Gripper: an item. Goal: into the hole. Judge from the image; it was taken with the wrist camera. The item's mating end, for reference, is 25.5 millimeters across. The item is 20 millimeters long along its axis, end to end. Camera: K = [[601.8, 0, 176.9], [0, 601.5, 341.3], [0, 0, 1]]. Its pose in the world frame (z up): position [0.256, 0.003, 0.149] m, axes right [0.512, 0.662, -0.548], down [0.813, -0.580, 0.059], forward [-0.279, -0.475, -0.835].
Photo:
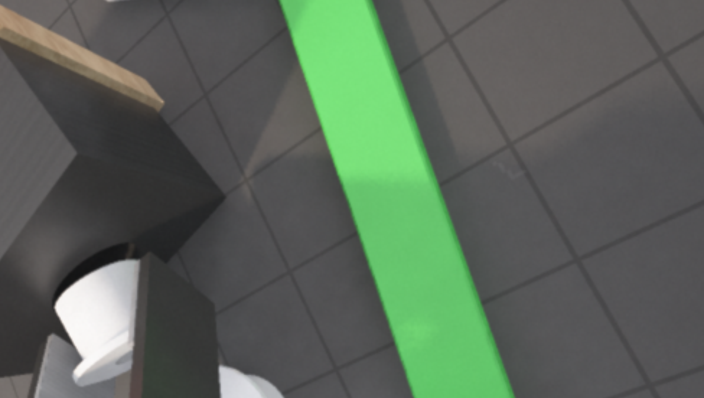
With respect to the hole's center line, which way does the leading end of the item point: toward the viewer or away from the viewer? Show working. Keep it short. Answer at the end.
If it were straight, the item would be seen about 64° from end-on
It's seen about 72° from end-on
Its tail end leans 72 - 64 = 8° away from the viewer, so its leading end points toward the viewer
Answer: Toward
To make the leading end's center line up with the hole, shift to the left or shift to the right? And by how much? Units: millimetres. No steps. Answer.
Right, 1.5 mm
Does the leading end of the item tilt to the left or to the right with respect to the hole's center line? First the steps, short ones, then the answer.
Leading end at (99, 287)
10 mm back along its center line: (117, 319)
If it were straight, that would be at (118, 316)
The difference has a component of 2.9 px to the left
At about 3.84 px/mm, that's 2.9 / 3.84 = 0.8 mm
Its tail end leans asin(0.8 / 10) = 5° that way, so its leading end points to the right
Answer: Right
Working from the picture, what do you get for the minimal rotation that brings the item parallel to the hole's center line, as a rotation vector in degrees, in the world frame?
[0, -4, 8]
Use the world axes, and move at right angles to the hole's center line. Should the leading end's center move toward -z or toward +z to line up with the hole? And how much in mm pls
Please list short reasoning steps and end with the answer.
Move to the right ≈ 1.5 mm, along [-0.05, 0.85, -0.53]
Move away from the viewer ≈ 2.4 mm, along [0.03, -0.53, -0.85]
z: 1.5 × -0.53 + 2.4 × -0.85 = -2.8 mm
Answer: -z, 2.8 mm
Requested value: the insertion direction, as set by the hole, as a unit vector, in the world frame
[-1.00, -0.05, 0.00]
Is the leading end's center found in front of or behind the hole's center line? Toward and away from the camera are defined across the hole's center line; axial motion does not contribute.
In front
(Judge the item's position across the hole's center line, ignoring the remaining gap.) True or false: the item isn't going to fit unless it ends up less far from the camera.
False
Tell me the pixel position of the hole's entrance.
(102, 281)
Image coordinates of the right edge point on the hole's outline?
(142, 254)
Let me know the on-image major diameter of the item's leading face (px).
96 px
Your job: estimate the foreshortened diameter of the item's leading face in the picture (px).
31 px
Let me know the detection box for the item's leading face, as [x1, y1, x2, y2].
[55, 260, 141, 313]
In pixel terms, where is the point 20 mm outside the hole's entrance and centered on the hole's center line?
(141, 338)
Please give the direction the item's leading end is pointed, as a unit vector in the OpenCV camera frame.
[-0.50, -0.85, 0.18]
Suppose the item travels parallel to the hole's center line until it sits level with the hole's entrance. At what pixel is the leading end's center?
(94, 281)
